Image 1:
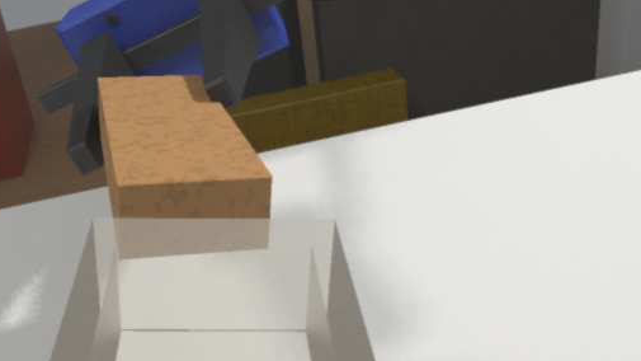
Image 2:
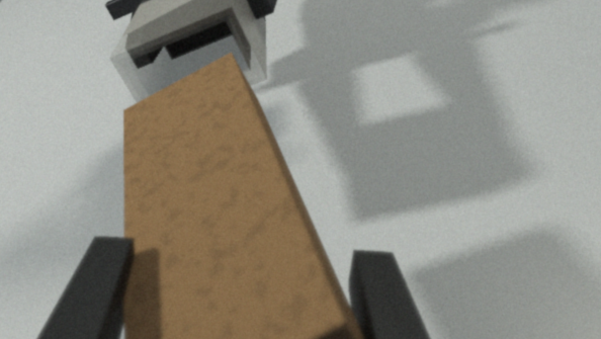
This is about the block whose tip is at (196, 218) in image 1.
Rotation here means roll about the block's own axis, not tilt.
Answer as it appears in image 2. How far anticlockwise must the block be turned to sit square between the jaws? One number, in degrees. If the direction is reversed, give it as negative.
-29
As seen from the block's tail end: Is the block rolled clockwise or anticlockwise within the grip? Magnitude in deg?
29° anticlockwise
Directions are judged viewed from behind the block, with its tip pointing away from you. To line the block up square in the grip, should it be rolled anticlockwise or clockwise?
clockwise
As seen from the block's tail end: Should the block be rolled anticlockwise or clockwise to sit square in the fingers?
clockwise
